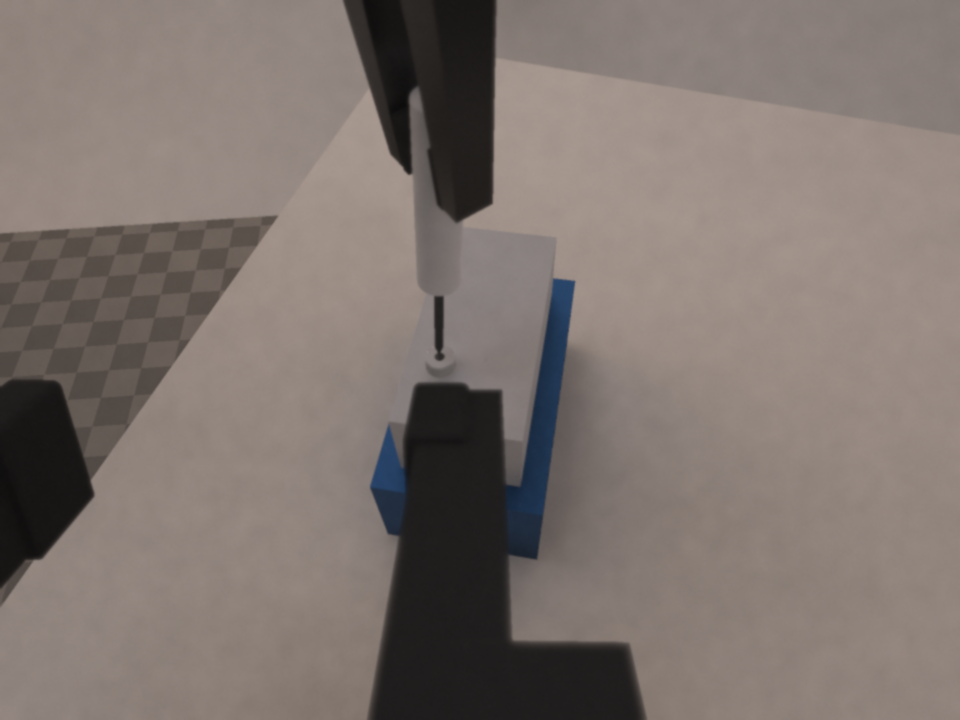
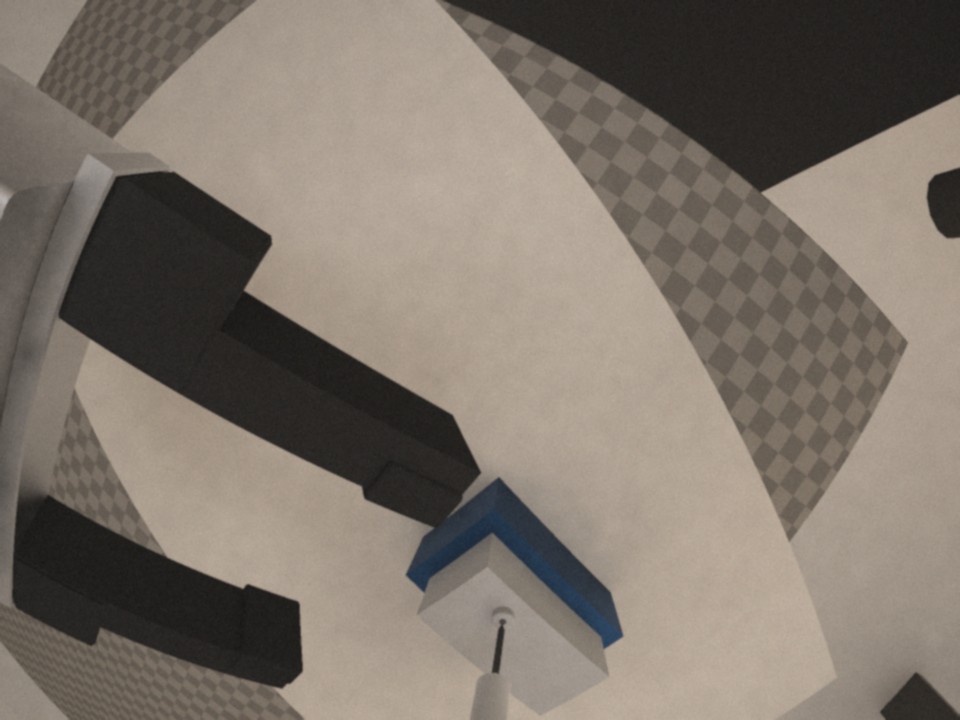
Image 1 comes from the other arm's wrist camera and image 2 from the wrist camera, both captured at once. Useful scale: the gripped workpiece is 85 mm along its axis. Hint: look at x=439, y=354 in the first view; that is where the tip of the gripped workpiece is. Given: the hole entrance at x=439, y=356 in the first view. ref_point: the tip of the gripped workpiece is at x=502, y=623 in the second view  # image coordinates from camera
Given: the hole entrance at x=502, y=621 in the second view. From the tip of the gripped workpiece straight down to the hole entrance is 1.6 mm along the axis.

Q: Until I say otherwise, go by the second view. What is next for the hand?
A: Swing the gripped workpiece's rear end 4° to the near side, pivoting on its tip. Then push it straight in.
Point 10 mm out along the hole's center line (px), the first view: x=436, y=336
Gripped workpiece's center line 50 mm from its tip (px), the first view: x=438, y=227
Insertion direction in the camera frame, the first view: [0.03, 0.57, 0.82]
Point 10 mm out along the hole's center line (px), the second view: x=501, y=637
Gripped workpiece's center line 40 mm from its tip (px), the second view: x=491, y=701
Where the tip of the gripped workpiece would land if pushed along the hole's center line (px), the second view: x=502, y=621
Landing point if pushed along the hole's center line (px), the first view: x=439, y=357
